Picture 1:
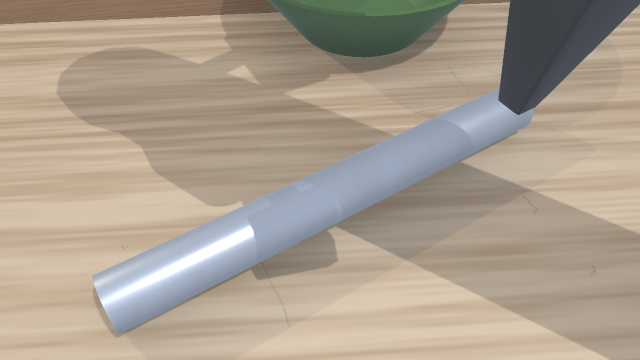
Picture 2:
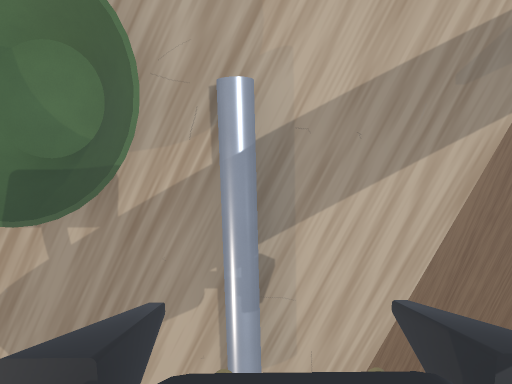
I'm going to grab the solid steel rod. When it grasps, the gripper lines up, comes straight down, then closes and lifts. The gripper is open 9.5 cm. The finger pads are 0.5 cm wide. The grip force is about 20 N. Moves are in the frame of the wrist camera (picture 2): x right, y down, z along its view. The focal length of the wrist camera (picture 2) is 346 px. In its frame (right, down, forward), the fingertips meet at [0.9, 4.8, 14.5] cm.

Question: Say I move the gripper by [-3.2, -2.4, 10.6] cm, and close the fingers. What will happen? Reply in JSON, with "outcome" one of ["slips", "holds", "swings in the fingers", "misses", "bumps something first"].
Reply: {"outcome": "holds"}

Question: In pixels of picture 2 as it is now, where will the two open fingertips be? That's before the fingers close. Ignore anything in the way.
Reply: [160, 225] and [291, 224]

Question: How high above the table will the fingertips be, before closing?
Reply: 0.5 cm
